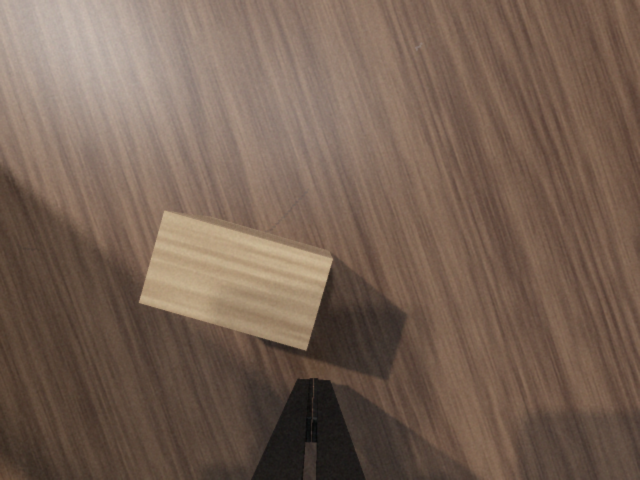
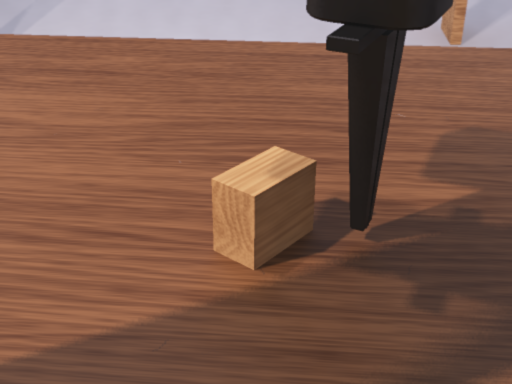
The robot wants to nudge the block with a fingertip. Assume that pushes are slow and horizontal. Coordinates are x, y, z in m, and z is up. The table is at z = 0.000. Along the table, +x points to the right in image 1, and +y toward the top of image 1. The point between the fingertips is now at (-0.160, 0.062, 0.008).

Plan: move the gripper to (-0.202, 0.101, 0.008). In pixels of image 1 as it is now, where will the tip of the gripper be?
(198, 283)

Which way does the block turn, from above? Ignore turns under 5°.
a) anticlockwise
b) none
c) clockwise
c
